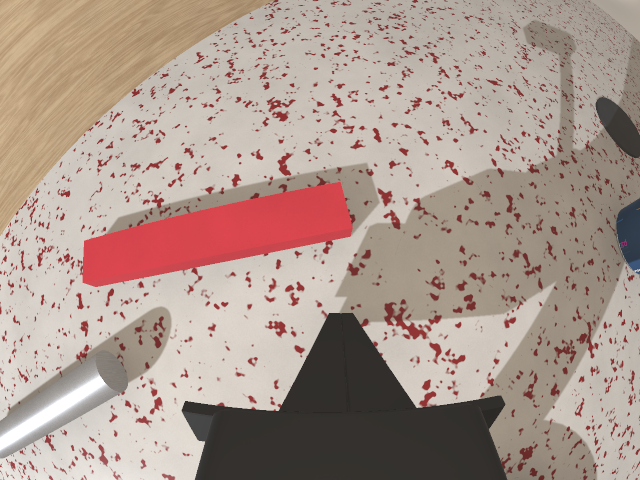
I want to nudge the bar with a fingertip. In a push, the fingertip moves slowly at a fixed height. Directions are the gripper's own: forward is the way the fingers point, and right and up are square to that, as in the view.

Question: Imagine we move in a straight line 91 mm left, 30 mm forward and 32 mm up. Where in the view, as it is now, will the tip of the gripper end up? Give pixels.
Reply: (193, 244)

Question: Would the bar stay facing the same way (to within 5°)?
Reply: Yes.
